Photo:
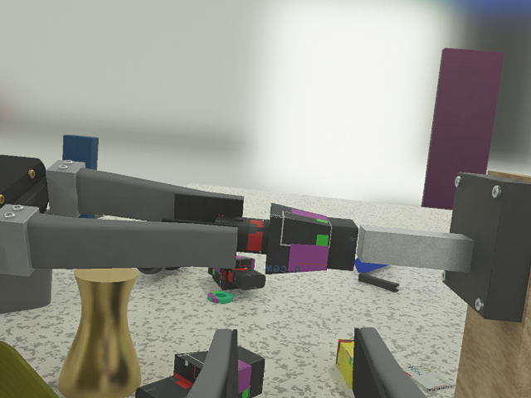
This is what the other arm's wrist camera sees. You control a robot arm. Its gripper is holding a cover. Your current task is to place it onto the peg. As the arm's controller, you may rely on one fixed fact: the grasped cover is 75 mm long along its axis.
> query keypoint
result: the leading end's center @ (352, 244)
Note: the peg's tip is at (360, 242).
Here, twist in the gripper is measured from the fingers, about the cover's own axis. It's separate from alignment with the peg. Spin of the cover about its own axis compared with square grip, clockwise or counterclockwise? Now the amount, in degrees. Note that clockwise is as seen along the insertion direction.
15.3 degrees counterclockwise
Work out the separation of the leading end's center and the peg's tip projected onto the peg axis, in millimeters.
4.4
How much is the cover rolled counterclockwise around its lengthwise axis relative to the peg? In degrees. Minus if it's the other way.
-2.2
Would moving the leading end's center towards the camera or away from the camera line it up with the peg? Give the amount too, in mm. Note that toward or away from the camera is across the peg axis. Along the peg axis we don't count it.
Unclear from this view: somewhere between 8.0 mm towards and 5.0 mm away. A closer look or another angle would help.
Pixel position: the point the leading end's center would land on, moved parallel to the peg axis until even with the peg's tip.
(360, 245)
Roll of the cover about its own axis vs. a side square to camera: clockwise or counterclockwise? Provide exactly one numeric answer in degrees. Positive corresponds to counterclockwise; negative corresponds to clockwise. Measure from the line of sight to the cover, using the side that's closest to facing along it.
-13.7
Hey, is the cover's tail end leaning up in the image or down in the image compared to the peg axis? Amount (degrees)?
0.1 degrees down
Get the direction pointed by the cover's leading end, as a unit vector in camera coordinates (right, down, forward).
[1.00, 0.09, 0.00]
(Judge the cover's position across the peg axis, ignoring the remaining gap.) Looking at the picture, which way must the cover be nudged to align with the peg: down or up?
Up
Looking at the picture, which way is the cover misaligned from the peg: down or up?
Down
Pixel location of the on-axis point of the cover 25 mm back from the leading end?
(307, 240)
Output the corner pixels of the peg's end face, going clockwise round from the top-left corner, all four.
(359, 224), (365, 230), (361, 262), (356, 254)
